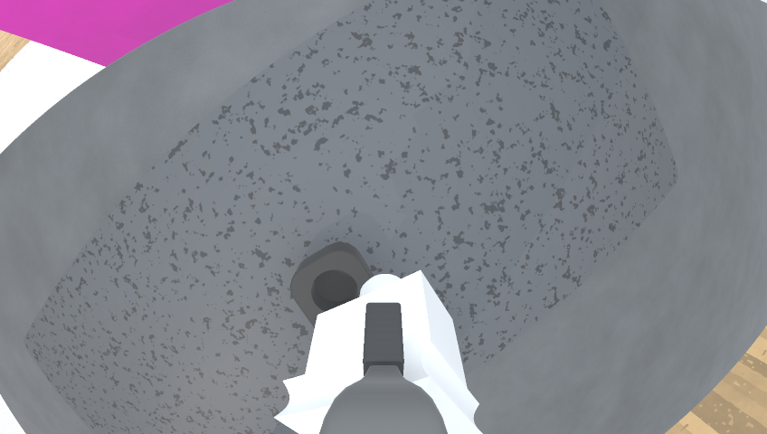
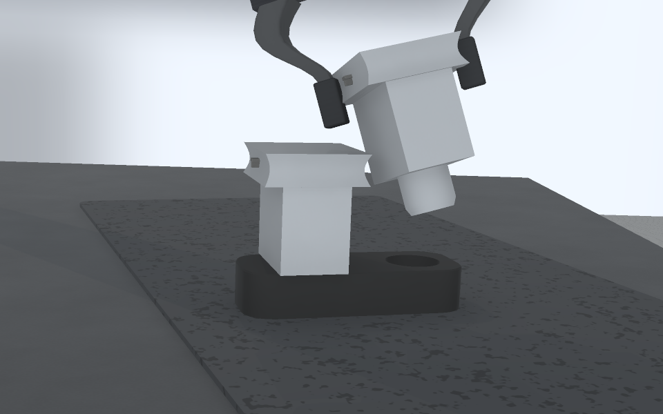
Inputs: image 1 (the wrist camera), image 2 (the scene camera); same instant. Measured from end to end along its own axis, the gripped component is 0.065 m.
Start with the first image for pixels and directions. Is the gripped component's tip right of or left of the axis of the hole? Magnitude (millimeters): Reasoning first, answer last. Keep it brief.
Leading end at (385, 290), hole at (334, 292)
Gap along the axis ≈ 26.2 mm
Pushed straight in, it lands at (379, 271)
Its miss has a component of 46.3 px right
Scale that way ≈ 2.02 px/mm
Offset = 46.3 / 2.02 = 22.9 mm
=> Right, 22.9 mm

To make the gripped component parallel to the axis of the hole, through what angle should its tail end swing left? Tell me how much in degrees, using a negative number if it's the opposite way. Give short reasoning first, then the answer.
Leading end at (385, 290)
10 mm back along its center line: (385, 306)
If it were straight, that would be at (388, 299)
The difference has a component of 2.9 px left
At about 2.55 px/mm, that's 2.9 / 2.55 = 1.1 mm
Its tail end leans asin(1.1 / 10) = 6° that way, so its leading end points right
=> -6

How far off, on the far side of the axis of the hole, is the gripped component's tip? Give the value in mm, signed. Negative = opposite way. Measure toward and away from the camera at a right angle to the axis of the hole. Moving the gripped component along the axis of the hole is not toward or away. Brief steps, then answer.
The first image: leading end at (385, 290), hole at (334, 292)
The second image: leading end at (432, 210), hole at (412, 260)
Let g be the gap along the axis, d the offset away from the first image's camera, and s the offset to the right in the first image
s ≈ 22.9 mm
In the first image it looks -2.8 mm out along the axis: 0.37 g + 0.91 d - 0.17 s = -2.8
In the second image it looks 20.7 mm out along the axis: 0.98 g + 0.02 d - 0.21 s = 20.7
Solving: g = 26.2 mm, d = -9.5 mm
=> -9.5

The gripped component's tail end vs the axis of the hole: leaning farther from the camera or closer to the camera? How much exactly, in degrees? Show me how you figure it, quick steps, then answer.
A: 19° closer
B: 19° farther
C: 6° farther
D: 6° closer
Leading end at (385, 290)
10 mm back along its center line: (385, 306)
If it were straight, that would be at (388, 299)
The difference has a component of 7.3 px farther from the camera
At about 2.31 px/mm, that's 7.3 / 2.31 = 3.2 mm
Its tail end leans asin(3.2 / 10) = 19° that way, so its leading end points closer to the camera
=> B
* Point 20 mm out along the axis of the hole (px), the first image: (333, 309)
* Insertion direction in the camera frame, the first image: [-0.10, -0.15, 0.98]
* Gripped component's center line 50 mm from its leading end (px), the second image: (401, 91)
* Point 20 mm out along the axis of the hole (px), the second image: (414, 215)
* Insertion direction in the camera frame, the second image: [-0.04, 0.99, 0.16]
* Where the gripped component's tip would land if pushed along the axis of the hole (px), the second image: (429, 273)
